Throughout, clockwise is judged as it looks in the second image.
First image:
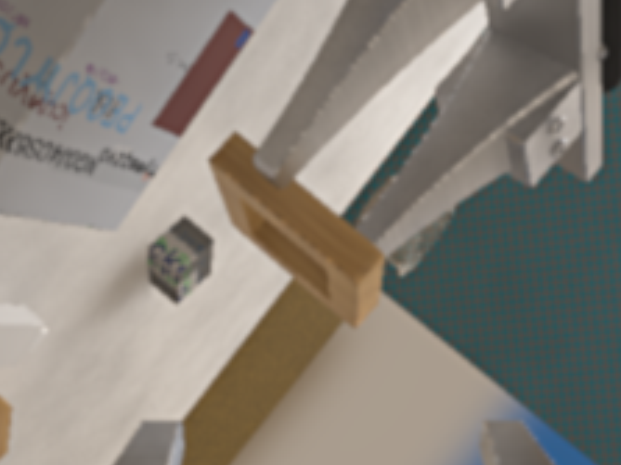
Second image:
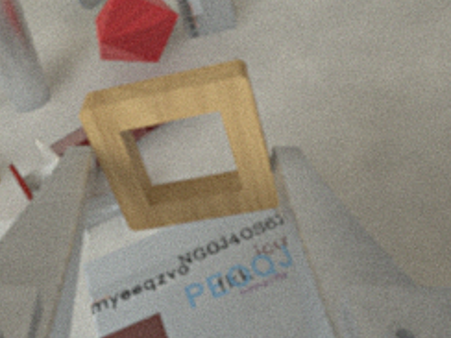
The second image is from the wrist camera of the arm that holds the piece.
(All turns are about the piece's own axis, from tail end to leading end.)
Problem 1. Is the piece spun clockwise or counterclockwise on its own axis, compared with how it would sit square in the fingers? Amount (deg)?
Counterclockwise, 16.6°
